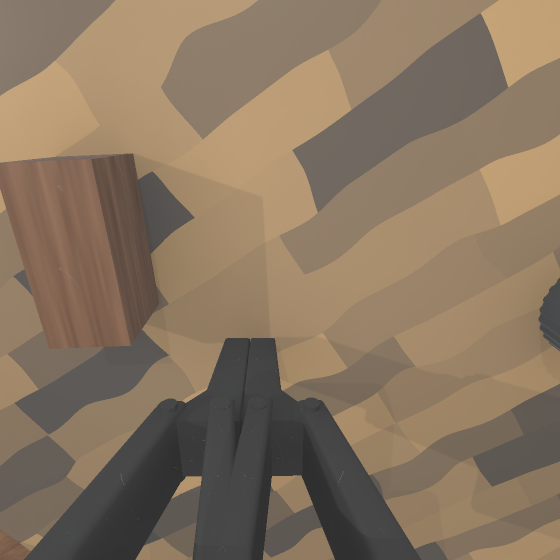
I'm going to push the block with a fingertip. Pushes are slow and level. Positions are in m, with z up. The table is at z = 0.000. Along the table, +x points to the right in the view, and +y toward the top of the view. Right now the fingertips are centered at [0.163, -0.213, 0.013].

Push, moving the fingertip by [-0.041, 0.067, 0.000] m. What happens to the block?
It slides, and turns counterclockwise by about 10° (seen from above).

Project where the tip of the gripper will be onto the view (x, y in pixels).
[121, 190]

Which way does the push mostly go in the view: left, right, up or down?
up

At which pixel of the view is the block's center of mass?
[92, 247]

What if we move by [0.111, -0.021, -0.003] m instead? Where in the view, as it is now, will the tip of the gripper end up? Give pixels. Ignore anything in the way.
[509, 396]

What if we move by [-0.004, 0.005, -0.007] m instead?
[242, 339]
